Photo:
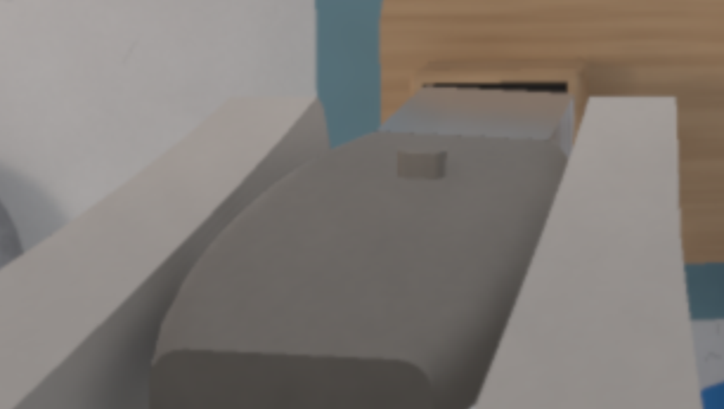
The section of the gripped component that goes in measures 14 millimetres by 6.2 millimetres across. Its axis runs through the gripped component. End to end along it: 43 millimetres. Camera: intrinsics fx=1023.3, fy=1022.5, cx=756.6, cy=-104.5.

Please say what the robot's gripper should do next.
Swing the gripped component's back end 2 deg right and 6 deg up in the image, pivoting on its tip. Roll it 3 deg counterclockwise, as seen from its back end. Move the gripped component 3.2 mm left and 2.6 mm down in the image. Then slide it straight in.
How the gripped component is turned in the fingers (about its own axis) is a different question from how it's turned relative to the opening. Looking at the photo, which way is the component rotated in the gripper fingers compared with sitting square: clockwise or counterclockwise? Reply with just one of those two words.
clockwise
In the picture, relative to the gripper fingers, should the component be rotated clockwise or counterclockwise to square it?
It should be rotated counterclockwise.
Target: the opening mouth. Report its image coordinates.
(495, 117)
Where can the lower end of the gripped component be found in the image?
(499, 120)
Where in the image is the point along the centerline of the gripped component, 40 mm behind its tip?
(315, 368)
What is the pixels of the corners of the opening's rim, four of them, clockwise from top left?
(426, 88), (563, 85), (564, 146), (427, 149)
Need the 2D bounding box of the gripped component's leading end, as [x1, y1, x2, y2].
[427, 86, 572, 154]
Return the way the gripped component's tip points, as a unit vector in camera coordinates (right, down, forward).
[0.00, -0.12, 0.99]
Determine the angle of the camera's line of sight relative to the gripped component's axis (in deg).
24 deg
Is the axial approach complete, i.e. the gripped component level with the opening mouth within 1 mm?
no
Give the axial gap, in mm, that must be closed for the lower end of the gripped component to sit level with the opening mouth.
13.1 mm
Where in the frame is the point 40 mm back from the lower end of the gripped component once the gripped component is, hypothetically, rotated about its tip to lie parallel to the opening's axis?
(340, 288)
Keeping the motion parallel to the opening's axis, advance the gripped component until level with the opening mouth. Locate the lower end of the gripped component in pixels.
(526, 92)
